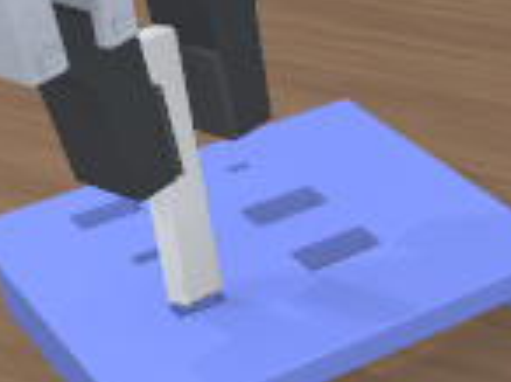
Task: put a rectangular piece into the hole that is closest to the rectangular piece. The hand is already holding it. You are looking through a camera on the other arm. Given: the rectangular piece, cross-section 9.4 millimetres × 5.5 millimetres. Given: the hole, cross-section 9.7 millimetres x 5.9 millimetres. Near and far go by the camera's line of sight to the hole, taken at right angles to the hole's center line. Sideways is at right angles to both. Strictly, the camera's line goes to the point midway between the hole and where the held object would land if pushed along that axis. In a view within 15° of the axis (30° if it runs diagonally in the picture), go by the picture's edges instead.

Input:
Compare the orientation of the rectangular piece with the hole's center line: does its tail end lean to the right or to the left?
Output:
Right
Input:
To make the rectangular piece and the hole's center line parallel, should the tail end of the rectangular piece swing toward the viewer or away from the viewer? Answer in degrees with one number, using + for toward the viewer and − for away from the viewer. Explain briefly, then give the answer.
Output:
Tip at (196, 296)
50 mm back along its center line: (148, 47)
If it were straight, that would be at (138, 62)
The difference has a component of 15.7 px away from the viewer
At about 2.13 px/mm, that's 15.7 / 2.13 = 7.4 mm
Its tail end leans asin(7.4 / 50) = 9° that way, so its tip points toward the viewer
Answer: 9
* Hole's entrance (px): (197, 302)
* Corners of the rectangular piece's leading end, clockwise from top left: (172, 302), (204, 287), (219, 290), (188, 306)
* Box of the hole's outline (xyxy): [167, 287, 227, 318]
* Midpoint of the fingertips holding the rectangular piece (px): (176, 147)
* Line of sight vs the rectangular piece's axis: 68°
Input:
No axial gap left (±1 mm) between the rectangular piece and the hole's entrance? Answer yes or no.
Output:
Yes
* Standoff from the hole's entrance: 0.9 mm
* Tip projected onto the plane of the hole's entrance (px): (197, 300)
